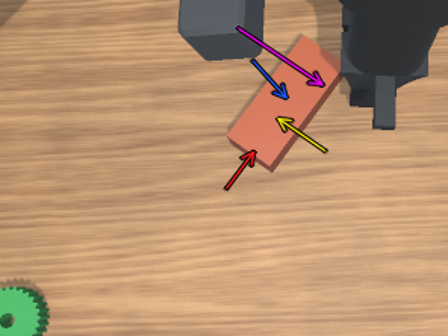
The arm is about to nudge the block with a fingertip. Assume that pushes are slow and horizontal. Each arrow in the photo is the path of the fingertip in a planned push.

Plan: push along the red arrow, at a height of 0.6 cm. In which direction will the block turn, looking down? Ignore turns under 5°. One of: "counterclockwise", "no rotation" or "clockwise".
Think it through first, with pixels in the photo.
The push goes from (226, 188) to (253, 152).
In the photo, it goes mostly up.
The center of mass is at (287, 104).
The push's line passes through the center of mass.
Pushing up, through the center of mass, slides it with almost no turn.
Answer: no rotation
